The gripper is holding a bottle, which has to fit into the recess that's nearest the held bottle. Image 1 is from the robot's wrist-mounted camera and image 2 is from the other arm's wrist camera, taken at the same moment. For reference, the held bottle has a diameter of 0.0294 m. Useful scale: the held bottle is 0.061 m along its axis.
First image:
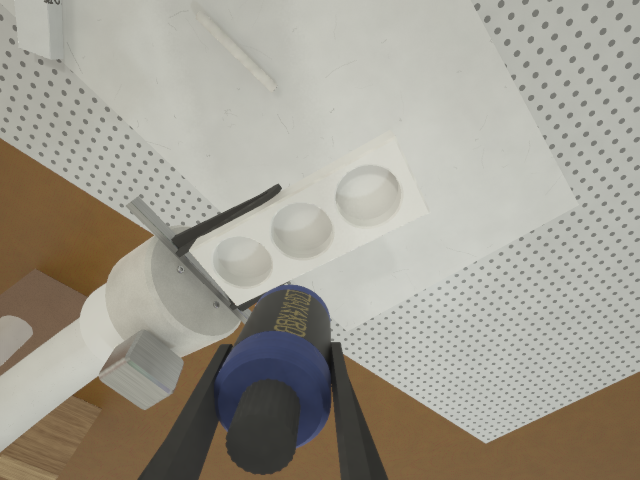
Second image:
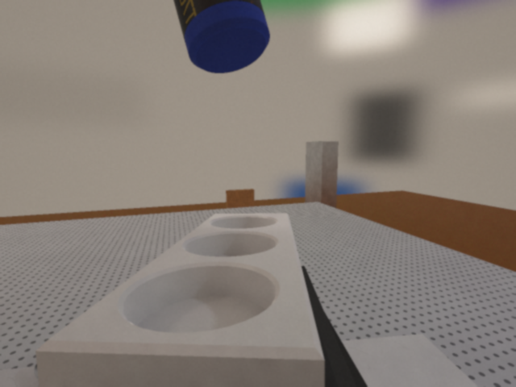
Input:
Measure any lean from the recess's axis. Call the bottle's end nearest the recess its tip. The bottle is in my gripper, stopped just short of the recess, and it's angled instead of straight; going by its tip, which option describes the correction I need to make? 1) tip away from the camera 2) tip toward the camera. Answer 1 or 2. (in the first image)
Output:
2
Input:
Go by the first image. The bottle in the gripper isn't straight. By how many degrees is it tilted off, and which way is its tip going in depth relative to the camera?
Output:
17°, tip away from the camera
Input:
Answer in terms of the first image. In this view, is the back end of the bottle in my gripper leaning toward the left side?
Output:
Yes
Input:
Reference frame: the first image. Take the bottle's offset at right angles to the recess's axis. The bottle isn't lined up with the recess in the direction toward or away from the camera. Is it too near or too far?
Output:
Too far
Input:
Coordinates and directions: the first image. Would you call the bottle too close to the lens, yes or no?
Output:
No
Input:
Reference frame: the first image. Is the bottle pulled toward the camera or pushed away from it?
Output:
pushed
